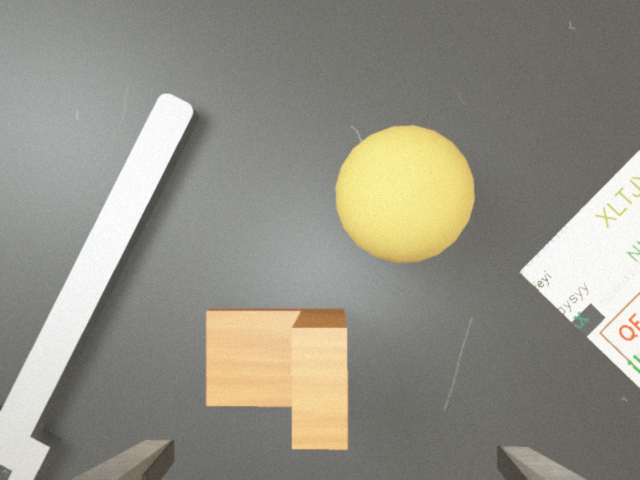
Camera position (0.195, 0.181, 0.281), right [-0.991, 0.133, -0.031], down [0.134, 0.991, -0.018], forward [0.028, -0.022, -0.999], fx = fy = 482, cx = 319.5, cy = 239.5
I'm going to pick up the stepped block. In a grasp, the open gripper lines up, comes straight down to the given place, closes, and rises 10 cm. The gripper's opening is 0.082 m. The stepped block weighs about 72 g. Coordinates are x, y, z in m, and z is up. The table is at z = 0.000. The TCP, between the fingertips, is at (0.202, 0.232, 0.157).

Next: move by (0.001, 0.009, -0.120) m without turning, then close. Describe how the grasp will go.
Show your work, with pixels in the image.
Open fingertips: (254, 369) and (417, 371)
Their height above the table: 0.037 m
Way in: clear.
The fingers overlap it by 0.031 m from their tips.
Width at the pads: 0.024 m
Once gripped, the pads press on it head-on.
Weight: about 72 g
Center of mass: (302, 365), 0.011 m horizontally from the middle of where it's gripped
The pads can hold that.
Answer: It's held firmly, and lifts cleanly.
